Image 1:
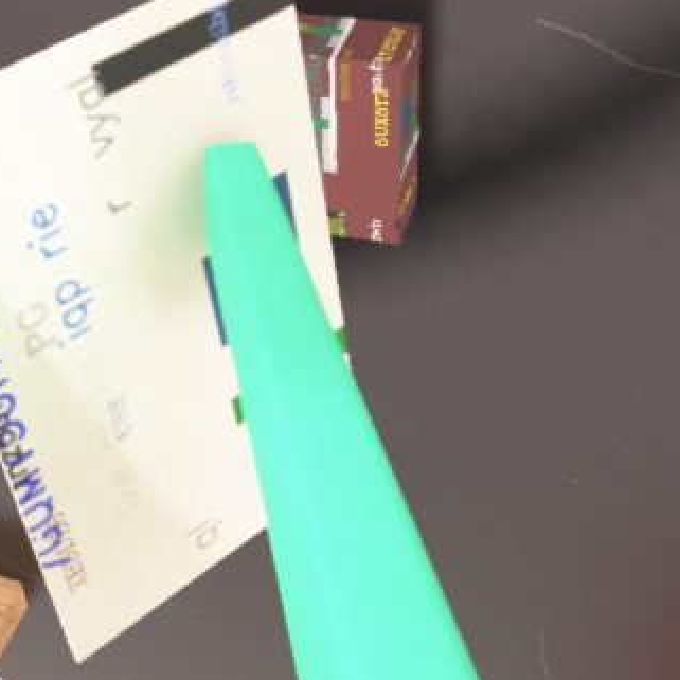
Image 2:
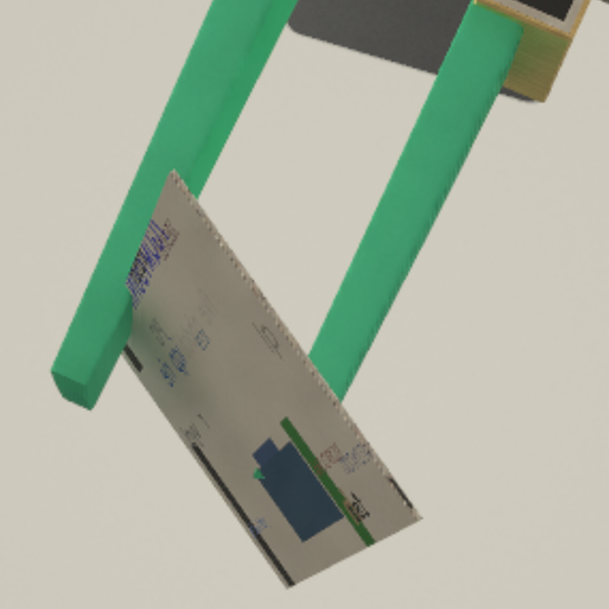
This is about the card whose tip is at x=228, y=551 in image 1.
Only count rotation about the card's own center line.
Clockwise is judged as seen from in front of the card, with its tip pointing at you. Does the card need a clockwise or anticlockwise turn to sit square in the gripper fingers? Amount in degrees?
anticlockwise, 29 deg
